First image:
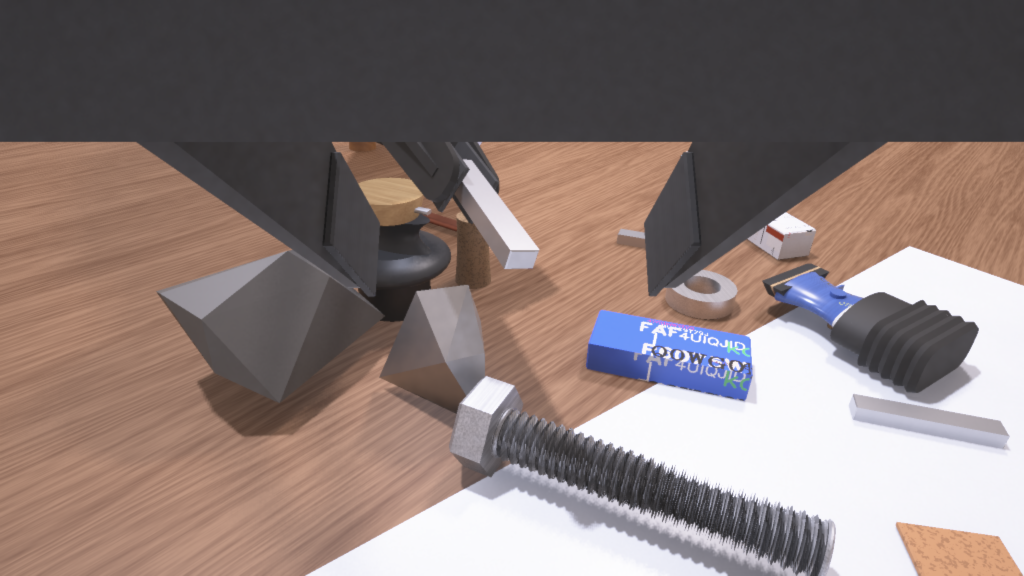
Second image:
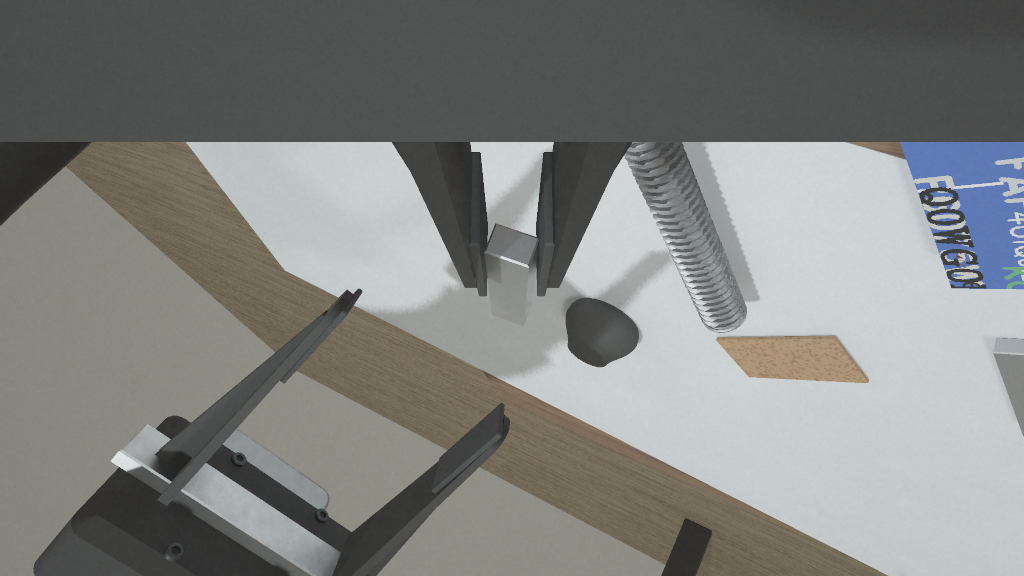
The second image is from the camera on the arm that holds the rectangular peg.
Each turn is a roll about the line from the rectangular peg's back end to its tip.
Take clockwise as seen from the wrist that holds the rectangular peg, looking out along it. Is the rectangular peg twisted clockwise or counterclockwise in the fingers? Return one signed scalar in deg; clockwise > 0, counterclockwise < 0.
20

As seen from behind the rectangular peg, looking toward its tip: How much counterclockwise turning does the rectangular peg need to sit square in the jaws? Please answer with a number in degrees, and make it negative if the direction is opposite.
20

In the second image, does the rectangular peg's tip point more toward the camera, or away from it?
away

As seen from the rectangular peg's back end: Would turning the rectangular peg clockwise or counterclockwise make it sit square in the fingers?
counterclockwise

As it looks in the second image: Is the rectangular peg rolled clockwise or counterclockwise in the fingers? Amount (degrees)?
clockwise, 20°
